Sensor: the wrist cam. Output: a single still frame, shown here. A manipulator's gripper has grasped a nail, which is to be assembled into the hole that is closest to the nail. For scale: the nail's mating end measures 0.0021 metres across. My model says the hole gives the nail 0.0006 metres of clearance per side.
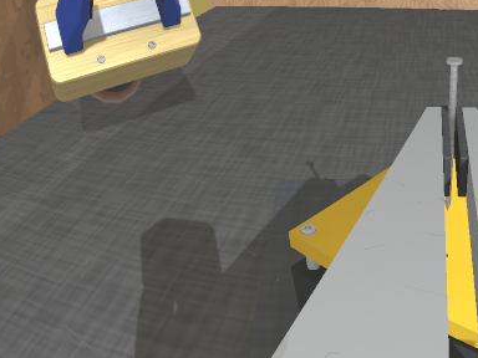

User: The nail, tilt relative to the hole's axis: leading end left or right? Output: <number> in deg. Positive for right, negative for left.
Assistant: 0
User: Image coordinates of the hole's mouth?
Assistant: (443, 255)
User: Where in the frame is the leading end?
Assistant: (447, 210)
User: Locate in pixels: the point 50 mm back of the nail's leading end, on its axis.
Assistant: (454, 69)
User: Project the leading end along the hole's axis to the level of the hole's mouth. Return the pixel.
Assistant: (444, 255)
